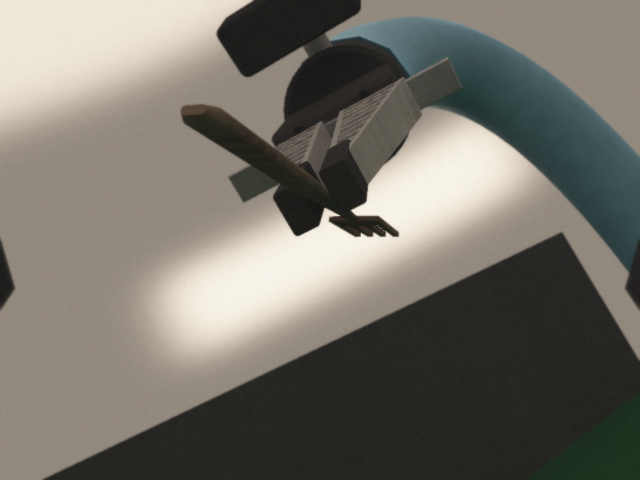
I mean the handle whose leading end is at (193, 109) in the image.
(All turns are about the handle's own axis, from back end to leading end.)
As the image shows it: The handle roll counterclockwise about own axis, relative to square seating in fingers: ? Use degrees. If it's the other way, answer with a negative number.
-25
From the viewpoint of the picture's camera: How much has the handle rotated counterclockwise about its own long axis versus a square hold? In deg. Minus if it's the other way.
-25
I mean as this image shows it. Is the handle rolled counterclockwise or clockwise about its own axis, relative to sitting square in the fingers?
Clockwise
